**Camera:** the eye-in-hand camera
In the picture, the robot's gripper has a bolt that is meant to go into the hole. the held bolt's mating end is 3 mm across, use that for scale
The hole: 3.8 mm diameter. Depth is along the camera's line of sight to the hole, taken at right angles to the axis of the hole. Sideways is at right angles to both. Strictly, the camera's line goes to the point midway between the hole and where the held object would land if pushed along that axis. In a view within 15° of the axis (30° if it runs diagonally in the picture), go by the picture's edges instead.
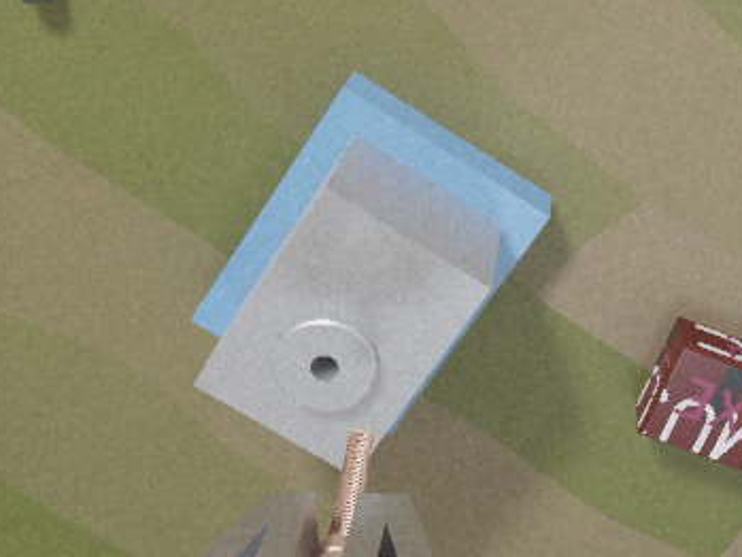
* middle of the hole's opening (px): x=324, y=368
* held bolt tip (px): x=361, y=438
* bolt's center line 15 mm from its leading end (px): x=345, y=521
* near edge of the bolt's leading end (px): x=364, y=428
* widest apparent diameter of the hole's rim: 29 px
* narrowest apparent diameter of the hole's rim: 25 px
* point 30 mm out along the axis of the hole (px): x=262, y=523
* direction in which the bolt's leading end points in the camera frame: [-0.05, -0.28, 0.96]
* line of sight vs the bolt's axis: 35°
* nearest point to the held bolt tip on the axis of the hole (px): x=303, y=420
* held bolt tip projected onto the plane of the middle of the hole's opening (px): x=377, y=385
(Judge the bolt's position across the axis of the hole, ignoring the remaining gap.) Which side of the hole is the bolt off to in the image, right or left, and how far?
Right, 7.2 mm
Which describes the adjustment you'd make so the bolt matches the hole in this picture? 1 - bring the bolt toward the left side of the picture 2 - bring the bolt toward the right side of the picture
1
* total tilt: 4°
